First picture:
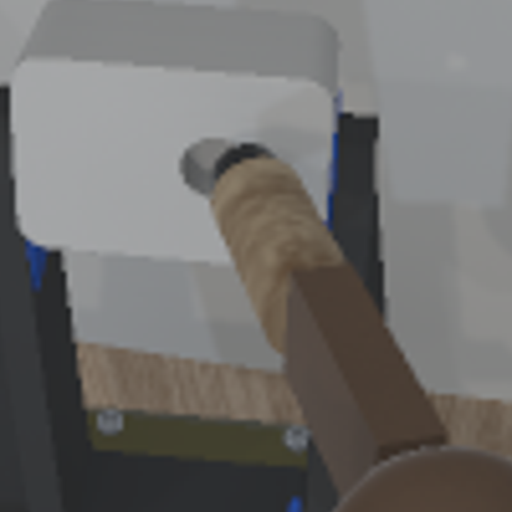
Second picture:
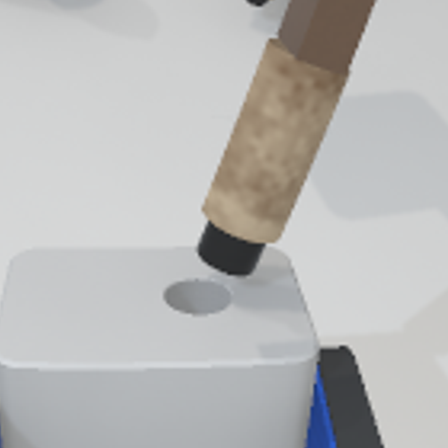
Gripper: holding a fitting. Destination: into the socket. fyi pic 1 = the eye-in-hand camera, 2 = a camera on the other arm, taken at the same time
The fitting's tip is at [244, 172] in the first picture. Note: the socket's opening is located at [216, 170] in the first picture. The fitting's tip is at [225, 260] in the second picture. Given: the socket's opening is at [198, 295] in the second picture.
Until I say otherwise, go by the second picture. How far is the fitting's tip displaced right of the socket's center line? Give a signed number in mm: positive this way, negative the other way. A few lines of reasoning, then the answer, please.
Tip at [225, 260], socket at [198, 295]
Gap along the axis ≈ 3.4 mm
Pushed straight in, it lands at [223, 284]
Its miss has a component of 24.7 px right
Scale that way ≈ 8.35 px/mm
Offset = 24.7 / 8.35 = 3.0 mm
So: 3.0

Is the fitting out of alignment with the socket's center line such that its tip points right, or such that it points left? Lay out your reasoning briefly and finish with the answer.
Tip at [225, 260]
30 mm back along its center line: [320, 26]
If it were straight, that would be at [235, 14]
The difference has a component of 87.7 px right
At about 9.17 px/mm, that's 87.7 / 9.17 = 9.6 mm
Its back end leans asin(9.6 / 30) = 19° that way, so its tip points left
So: Left

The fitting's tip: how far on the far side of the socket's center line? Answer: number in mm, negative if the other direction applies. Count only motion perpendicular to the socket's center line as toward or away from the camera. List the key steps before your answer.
The second picture: tip at [225, 260], socket at [198, 295]
The first picture: tip at [244, 172], socket at [216, 170]
Let g be the gap along the axis, d the offset away from the second picture's camera, and s the offset to the right in the second picture
s ≈ 3.0 mm
In the second picture it looks 4.3 mm out along the axis: 0.84 g + 0.54 d - 0.01 s = 4.3
In the first picture it looks -0.4 mm out along the axis: 0.56 g - 0.83 d = -0.4
Solving: g = 3.4 mm, d = 2.8 mm
So: 2.8

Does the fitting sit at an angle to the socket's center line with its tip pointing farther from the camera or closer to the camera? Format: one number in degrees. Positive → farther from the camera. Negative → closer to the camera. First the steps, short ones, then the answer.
If it were straight, the fitting would be seen about 60° from end-on
It's seen about 66° from end-on
Its back end leans 66 - 60 = 6° farther from the camera, so its tip points closer to the camera
So: -6

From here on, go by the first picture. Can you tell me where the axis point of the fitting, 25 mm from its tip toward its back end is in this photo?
[311, 307]

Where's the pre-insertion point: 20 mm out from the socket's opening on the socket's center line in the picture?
[196, 281]

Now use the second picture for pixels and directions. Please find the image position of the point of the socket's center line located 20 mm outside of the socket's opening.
[203, 139]

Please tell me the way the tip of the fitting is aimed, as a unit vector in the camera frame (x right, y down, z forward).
[-0.32, 0.92, 0.23]

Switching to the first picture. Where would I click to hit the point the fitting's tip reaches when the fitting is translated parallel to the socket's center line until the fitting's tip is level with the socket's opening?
[246, 155]

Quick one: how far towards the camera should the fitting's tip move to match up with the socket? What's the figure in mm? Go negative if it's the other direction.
-2.6

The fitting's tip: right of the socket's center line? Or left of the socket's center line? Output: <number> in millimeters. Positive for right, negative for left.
3.0

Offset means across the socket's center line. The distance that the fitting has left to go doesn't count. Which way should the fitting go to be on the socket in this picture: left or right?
left
